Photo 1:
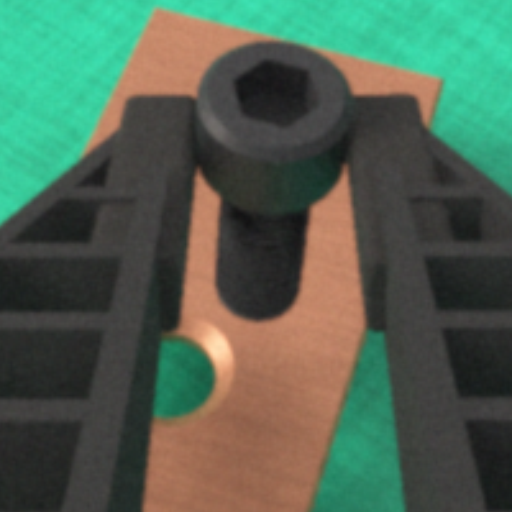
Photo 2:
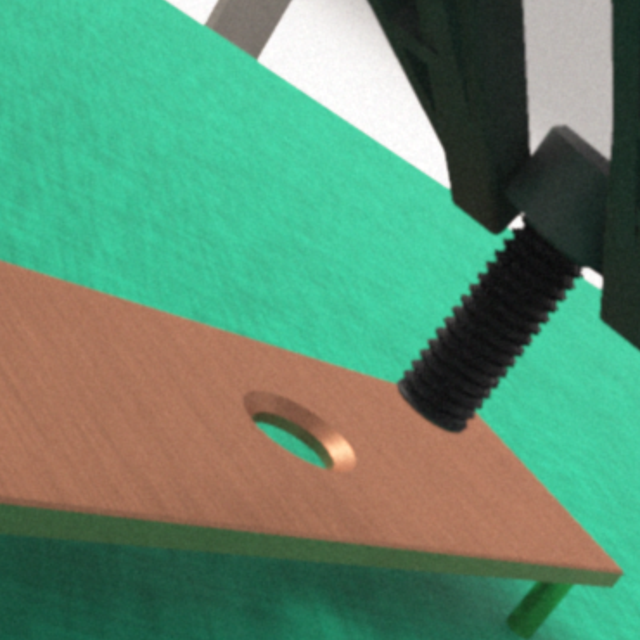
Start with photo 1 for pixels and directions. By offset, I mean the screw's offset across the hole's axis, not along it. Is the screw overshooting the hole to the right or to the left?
right
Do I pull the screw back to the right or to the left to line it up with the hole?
left
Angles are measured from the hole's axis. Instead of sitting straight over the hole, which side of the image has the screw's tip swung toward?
Left
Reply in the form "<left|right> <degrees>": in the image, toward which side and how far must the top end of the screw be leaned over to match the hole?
left 2
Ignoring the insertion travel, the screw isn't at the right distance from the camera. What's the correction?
Bring it closer to the camera.
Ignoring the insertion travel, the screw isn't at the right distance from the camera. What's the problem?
It's too far from the camera.
